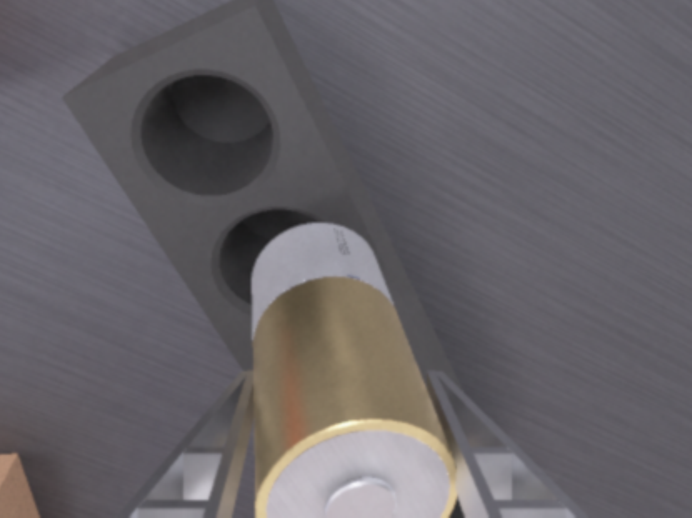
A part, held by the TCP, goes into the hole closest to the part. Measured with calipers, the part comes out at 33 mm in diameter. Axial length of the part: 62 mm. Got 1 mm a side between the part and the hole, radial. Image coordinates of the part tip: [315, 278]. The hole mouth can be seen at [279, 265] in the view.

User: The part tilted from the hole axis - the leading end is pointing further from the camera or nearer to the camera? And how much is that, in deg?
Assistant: 2° further
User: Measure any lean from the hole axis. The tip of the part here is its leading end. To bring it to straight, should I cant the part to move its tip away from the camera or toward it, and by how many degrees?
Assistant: Tip toward the camera, 2°
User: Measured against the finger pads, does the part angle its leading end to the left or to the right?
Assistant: Left
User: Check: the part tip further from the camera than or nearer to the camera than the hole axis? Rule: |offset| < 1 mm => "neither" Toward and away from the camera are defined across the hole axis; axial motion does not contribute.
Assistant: Nearer
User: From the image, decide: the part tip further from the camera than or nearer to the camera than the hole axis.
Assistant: Nearer
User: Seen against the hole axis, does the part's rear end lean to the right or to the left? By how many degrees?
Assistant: 5° right
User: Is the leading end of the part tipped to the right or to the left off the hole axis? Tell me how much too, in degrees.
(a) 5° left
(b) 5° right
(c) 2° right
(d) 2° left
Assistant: a
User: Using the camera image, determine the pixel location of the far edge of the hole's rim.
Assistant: [278, 315]
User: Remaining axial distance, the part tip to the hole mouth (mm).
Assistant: 14.6 mm
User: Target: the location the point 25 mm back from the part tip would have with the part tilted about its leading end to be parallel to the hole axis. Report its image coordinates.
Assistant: [318, 348]
